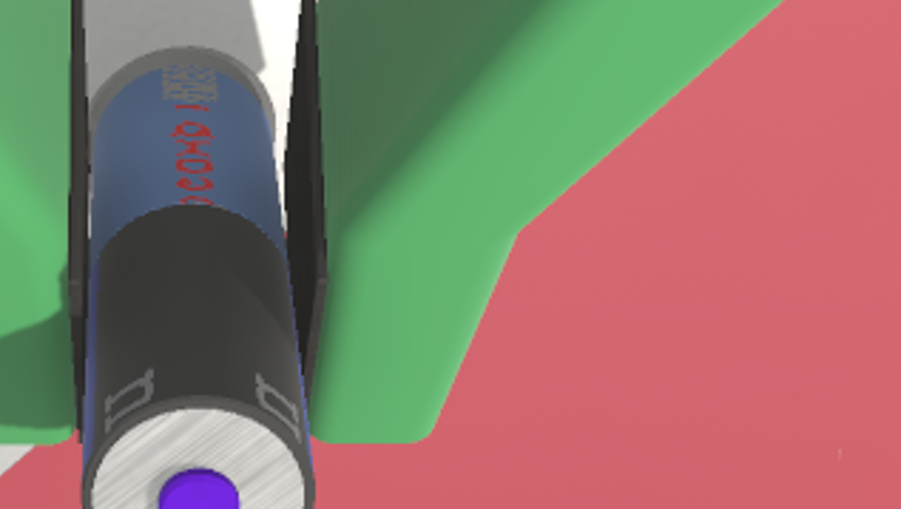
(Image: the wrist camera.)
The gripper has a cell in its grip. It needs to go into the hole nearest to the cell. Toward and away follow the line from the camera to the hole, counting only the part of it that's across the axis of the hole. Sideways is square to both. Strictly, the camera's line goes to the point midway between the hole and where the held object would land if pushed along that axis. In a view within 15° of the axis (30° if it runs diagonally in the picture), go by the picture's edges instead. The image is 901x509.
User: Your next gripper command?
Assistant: Tilt the cell's tail end 8 degrees right and 7 degrees away from the camera, pivoting on its tip. Then slide it straight in.
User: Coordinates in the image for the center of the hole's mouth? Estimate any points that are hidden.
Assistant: [177, 140]
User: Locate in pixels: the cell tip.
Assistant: [183, 148]
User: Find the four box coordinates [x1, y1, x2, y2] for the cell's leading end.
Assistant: [93, 63, 272, 228]
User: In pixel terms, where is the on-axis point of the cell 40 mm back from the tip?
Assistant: [194, 412]
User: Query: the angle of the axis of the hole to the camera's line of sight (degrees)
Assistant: 30 degrees
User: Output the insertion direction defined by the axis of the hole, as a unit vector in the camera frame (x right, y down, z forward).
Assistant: [-0.17, -0.62, 0.77]
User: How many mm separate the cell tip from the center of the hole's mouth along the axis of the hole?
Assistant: 1 mm
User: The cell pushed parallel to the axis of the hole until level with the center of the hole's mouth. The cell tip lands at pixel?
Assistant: [179, 140]
